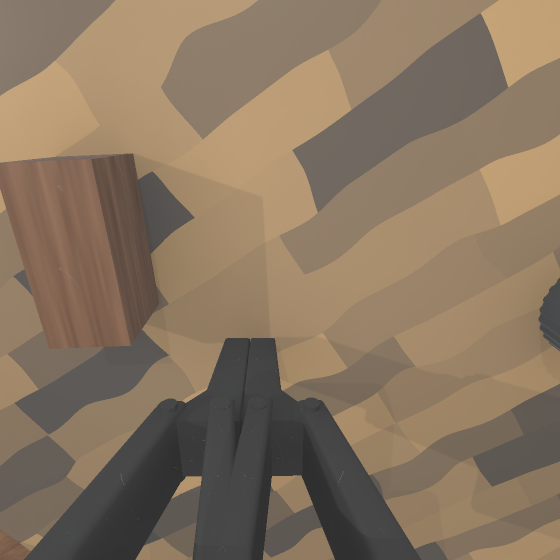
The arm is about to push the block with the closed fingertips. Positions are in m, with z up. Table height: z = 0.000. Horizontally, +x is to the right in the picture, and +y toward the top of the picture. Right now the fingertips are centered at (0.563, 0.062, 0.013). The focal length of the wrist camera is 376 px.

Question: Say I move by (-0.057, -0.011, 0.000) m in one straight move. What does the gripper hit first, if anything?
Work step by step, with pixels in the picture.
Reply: Path of the gripper's tip: (250, 360) to (111, 384)
Height above the table: 0.013 m to 0.013 m
Nothing is in the way.
Answer: Nothing

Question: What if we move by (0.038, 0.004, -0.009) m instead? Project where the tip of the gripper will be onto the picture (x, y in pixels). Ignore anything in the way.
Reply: (342, 339)
